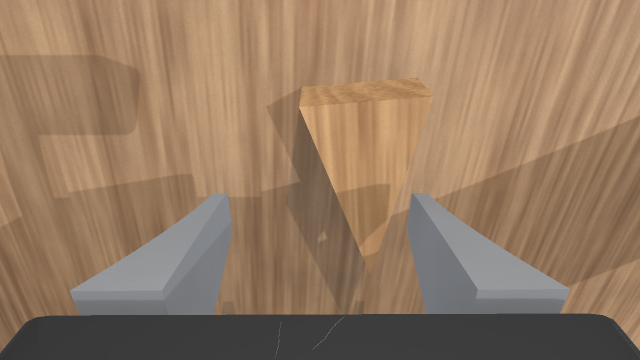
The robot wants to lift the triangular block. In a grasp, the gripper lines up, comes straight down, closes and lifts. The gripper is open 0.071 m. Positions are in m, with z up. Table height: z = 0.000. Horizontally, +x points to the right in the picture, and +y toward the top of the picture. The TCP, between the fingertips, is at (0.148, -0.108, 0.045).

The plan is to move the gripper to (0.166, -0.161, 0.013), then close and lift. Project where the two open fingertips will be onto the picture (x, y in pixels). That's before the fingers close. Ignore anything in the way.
(288, 261) and (420, 260)

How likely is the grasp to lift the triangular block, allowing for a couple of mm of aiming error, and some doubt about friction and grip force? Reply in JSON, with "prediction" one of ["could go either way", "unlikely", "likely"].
{"prediction": "likely"}

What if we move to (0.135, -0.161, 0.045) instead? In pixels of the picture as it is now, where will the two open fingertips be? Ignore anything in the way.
(215, 307) and (368, 307)
